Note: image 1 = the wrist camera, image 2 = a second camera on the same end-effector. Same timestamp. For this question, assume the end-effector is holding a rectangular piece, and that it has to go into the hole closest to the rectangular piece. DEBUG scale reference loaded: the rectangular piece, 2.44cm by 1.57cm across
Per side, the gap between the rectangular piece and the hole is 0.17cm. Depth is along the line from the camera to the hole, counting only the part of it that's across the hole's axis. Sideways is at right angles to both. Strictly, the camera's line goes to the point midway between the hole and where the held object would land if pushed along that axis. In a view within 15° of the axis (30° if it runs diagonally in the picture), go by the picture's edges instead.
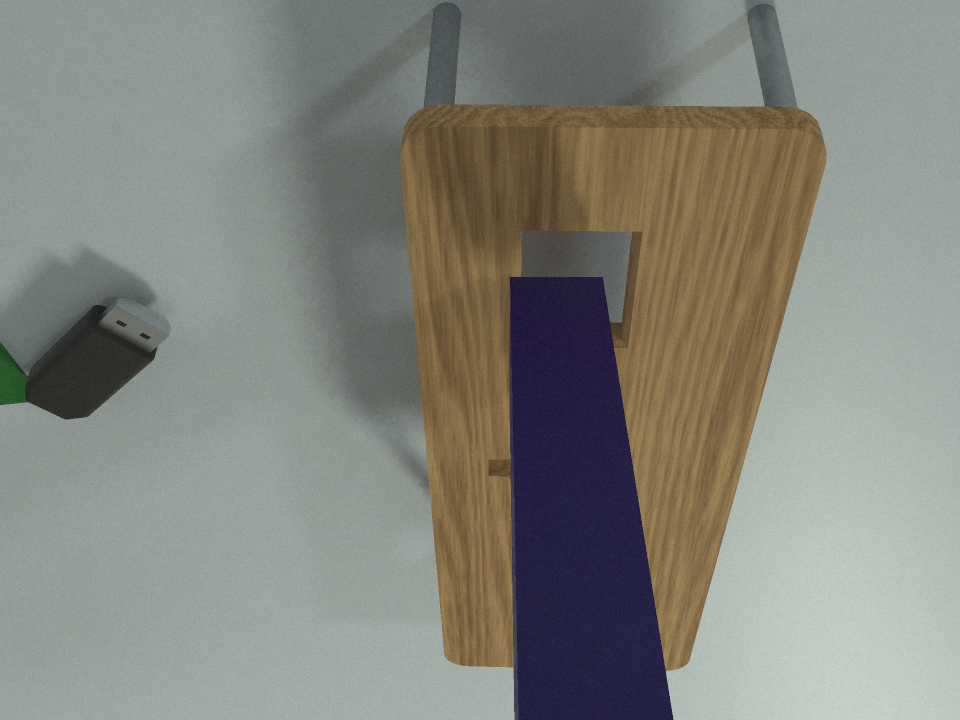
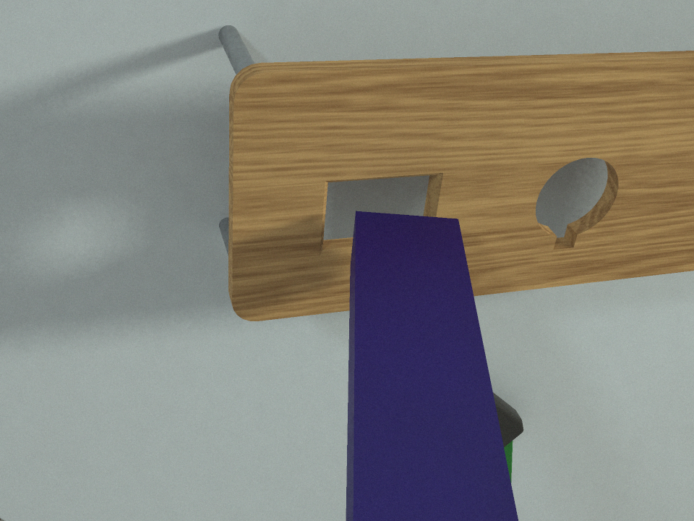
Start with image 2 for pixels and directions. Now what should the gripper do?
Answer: Tilt the rectangular piece's tail end 14° right and 11° farther from the camera, pivoting on its leading end. Move the rectangular piece 4.9 mm closer to the camera. Then push it straight in.
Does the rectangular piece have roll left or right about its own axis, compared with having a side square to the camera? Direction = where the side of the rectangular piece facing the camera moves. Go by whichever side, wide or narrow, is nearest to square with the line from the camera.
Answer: Right
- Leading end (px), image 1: (554, 338)
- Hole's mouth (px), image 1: (574, 292)
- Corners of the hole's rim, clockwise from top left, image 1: (521, 234), (636, 235), (622, 344), (520, 342)
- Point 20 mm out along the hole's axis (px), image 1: (577, 380)
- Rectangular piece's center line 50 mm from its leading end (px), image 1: (569, 527)
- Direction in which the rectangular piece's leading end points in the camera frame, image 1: [0.01, -0.54, 0.84]
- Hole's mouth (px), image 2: (380, 214)
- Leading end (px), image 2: (403, 243)
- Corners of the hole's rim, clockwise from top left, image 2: (329, 184), (439, 176), (428, 242), (323, 252)
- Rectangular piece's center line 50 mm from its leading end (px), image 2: (414, 379)
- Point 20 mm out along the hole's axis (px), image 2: (408, 260)
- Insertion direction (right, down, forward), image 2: [-0.28, -0.56, 0.78]
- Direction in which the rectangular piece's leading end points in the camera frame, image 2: [0.01, -0.54, 0.84]
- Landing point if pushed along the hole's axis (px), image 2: (392, 225)
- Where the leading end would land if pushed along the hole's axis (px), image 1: (554, 305)
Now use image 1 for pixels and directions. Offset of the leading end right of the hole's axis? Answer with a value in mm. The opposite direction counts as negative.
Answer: -3.7
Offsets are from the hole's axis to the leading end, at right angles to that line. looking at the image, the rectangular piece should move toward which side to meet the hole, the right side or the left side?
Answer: the right side
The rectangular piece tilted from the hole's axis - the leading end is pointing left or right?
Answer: Left
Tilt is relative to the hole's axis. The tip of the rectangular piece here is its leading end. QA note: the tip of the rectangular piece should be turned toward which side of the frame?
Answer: Right
